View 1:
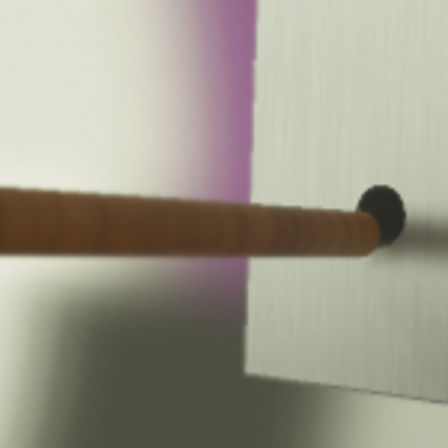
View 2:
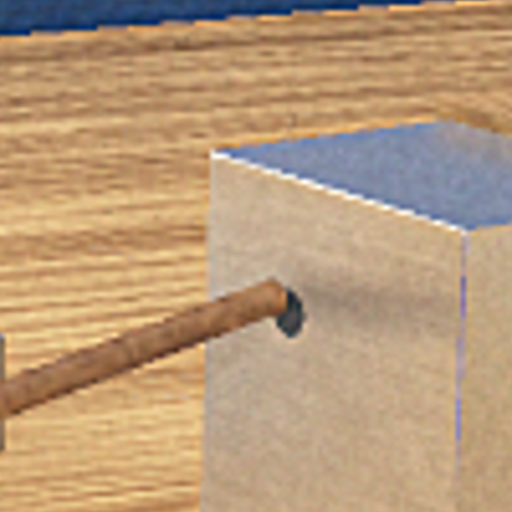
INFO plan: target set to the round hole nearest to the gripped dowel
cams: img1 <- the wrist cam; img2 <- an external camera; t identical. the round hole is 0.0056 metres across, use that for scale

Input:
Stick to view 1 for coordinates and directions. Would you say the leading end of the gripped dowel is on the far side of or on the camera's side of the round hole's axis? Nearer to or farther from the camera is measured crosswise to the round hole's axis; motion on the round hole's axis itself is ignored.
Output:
Far side
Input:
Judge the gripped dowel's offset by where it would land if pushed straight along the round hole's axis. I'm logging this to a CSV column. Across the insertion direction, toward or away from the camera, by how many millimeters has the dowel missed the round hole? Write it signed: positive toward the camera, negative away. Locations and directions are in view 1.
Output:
-2
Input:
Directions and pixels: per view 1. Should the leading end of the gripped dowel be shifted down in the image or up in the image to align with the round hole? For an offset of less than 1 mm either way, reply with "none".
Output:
Up
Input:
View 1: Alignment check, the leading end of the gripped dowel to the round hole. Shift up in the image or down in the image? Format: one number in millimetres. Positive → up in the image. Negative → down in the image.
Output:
2
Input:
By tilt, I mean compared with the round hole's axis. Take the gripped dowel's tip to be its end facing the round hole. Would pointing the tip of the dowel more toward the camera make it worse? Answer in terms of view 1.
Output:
No
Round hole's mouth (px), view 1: (379, 215)
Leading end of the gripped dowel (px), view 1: (359, 234)
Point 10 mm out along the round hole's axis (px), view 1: (307, 211)
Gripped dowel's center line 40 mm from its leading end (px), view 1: (57, 223)
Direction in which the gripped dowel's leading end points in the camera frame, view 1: [0.52, -0.03, 0.86]
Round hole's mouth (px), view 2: (288, 313)
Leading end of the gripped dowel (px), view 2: (276, 295)
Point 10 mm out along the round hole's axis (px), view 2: (218, 324)
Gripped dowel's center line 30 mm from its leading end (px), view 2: (64, 376)
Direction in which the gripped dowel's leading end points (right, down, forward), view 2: [0.80, -0.32, 0.51]
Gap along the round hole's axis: 1 mm
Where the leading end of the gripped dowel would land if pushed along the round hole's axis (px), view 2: (280, 295)
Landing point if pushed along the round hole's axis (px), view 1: (362, 234)
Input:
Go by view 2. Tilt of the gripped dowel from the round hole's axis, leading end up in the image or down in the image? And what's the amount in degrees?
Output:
Up, 10°
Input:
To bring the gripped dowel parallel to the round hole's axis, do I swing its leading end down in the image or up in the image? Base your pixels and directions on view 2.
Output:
Down
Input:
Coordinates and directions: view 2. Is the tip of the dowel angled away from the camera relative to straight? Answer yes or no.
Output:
no
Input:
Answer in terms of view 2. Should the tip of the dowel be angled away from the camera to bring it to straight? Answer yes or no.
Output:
yes
